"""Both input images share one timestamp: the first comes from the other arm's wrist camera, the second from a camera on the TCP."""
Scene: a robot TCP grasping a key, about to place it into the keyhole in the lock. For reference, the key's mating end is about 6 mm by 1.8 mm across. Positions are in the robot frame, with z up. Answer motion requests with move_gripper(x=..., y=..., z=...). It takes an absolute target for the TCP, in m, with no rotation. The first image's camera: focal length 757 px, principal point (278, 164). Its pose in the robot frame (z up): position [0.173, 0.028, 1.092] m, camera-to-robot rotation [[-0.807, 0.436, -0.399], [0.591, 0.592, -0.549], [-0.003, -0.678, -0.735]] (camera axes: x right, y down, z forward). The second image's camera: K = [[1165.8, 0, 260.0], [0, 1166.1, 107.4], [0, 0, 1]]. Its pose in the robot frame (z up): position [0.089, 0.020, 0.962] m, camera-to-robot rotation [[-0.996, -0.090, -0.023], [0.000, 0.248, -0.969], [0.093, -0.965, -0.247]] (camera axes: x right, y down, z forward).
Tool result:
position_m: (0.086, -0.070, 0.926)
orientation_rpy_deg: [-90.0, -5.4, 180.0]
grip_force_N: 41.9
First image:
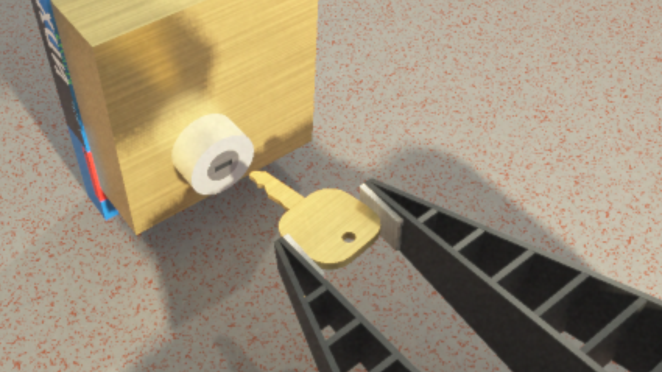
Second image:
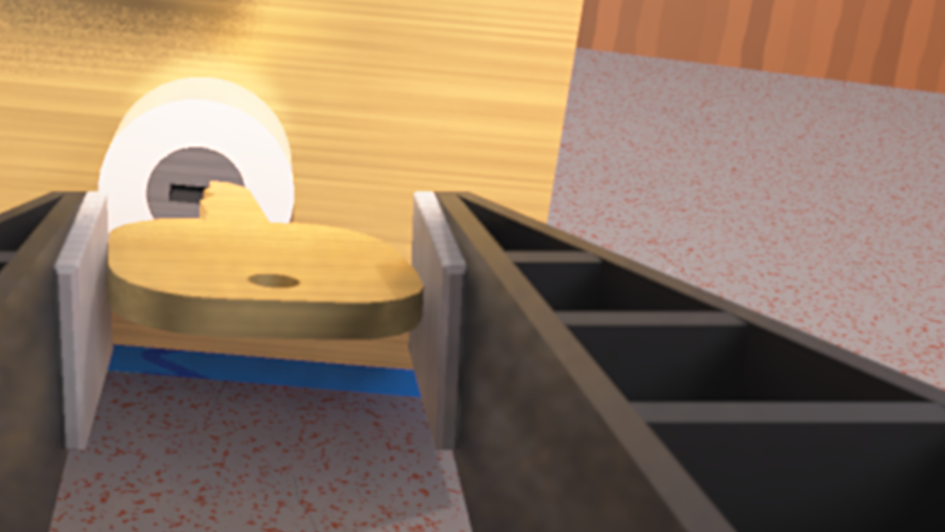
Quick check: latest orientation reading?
[-90.0, -5.4, 180.0]
